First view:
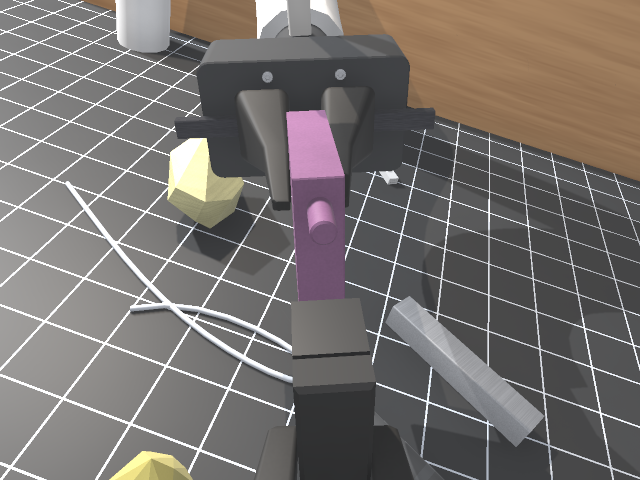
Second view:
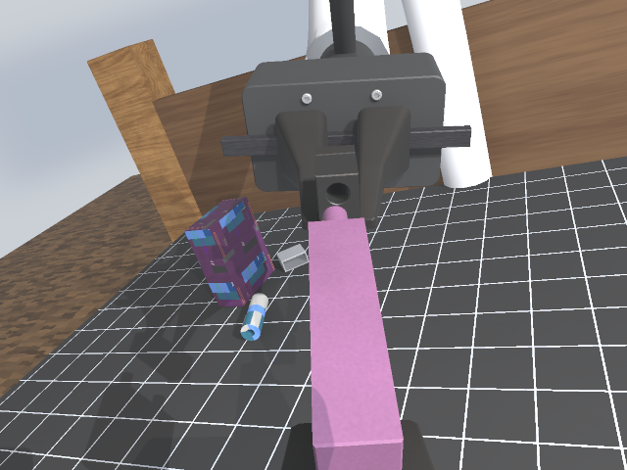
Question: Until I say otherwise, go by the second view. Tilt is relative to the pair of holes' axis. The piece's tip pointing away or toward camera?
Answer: toward

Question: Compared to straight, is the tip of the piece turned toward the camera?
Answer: Yes

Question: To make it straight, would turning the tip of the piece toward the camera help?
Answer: No

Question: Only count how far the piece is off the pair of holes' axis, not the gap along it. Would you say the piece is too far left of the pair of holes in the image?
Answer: Yes

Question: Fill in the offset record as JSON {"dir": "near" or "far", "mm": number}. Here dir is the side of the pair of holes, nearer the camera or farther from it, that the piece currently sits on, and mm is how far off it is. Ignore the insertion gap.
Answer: {"dir": "near", "mm": 7.3}
